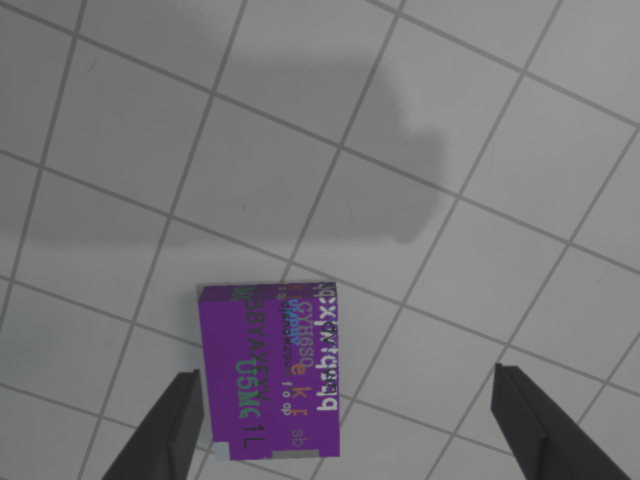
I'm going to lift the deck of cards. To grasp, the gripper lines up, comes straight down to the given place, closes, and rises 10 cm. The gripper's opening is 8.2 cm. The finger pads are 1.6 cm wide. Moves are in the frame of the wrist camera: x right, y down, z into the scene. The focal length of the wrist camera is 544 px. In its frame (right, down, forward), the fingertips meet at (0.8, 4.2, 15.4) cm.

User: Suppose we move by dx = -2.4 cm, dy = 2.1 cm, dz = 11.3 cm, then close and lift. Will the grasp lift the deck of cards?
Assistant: Yes.
